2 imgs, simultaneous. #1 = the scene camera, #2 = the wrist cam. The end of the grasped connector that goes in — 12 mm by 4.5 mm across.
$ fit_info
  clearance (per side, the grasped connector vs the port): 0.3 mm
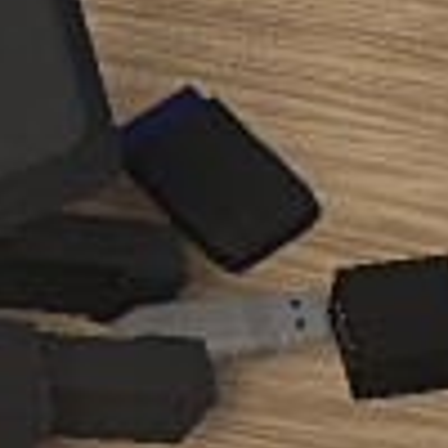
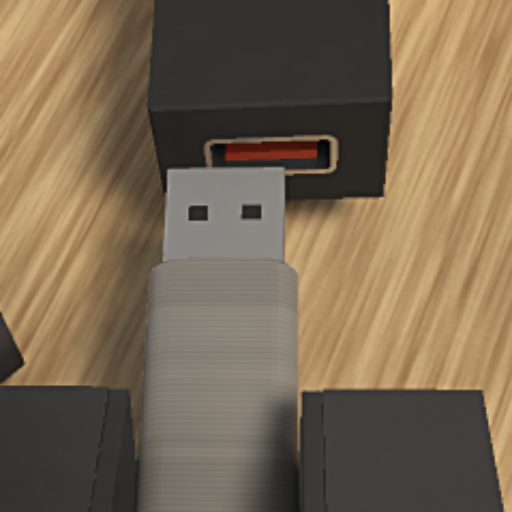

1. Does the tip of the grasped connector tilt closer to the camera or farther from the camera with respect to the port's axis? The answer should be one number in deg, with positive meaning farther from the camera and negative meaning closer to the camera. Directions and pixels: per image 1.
0
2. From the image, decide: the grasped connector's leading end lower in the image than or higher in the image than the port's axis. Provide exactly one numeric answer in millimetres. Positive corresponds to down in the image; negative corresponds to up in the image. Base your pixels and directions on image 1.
-4.6
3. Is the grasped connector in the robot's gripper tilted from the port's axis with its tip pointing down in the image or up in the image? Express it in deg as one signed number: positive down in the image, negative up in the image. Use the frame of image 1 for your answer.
0
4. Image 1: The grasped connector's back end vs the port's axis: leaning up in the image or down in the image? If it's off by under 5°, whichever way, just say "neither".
neither
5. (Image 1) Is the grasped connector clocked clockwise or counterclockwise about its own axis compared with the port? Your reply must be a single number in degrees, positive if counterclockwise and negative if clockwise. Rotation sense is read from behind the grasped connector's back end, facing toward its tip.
-2
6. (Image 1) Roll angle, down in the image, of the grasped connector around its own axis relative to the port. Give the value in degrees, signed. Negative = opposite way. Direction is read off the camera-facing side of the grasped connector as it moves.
+2
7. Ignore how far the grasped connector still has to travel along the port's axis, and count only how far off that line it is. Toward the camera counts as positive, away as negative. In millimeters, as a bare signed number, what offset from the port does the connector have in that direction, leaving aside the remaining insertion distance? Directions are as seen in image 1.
-1.0
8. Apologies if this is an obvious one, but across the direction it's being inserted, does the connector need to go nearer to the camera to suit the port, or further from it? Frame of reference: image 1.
nearer
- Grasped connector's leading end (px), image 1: x=322, y=316
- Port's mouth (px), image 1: x=343, y=334
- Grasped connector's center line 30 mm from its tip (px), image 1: x=189, y=333
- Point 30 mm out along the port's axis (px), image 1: x=210, y=351
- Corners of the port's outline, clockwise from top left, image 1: x=338, y=304, x=352, y=352, x=349, y=365, x=335, y=317
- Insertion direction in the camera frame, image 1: [0.99, -0.11, 0.08]
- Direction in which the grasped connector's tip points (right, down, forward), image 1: [0.99, -0.11, 0.09]
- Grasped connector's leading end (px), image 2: x=226, y=179
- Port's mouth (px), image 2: x=270, y=156
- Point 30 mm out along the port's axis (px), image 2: x=266, y=412
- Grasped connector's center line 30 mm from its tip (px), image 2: x=218, y=444
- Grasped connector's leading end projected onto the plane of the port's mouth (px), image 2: x=227, y=148
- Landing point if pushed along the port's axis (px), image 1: x=339, y=314
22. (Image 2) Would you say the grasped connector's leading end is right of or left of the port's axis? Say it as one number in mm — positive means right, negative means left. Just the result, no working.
-4.5
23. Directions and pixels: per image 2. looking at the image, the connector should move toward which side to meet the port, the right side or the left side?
the right side
